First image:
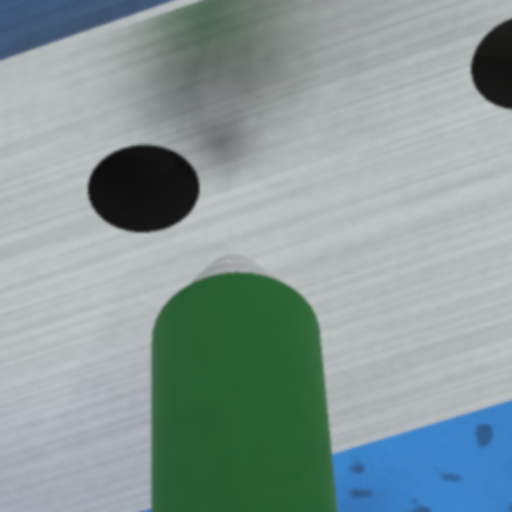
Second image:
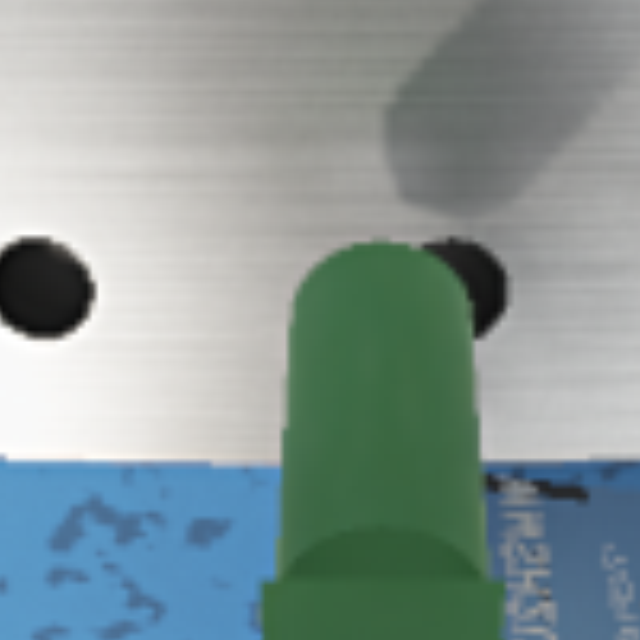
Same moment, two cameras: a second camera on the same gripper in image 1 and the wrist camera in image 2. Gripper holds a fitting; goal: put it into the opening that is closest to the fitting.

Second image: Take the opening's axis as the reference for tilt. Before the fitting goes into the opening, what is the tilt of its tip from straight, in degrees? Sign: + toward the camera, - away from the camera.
+5°
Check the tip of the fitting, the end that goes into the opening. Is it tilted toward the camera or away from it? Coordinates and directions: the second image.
Toward the camera
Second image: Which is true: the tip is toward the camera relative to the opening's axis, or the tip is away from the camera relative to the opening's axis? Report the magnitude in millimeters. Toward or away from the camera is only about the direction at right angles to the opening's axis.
toward, 4 mm
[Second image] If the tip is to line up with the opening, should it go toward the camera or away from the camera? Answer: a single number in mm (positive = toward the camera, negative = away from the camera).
-4
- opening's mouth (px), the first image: (143, 189)
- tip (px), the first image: (233, 277)
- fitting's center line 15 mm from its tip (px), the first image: (240, 437)
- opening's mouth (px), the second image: (451, 292)
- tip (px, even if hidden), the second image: (380, 273)
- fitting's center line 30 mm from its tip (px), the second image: (382, 561)
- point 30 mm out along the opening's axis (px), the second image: (475, 512)
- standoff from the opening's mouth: 7 mm
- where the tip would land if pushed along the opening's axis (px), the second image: (380, 236)
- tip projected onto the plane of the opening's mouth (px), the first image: (227, 211)
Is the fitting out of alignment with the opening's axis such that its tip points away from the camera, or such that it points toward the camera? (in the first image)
away
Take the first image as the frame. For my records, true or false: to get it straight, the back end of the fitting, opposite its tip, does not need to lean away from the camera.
False
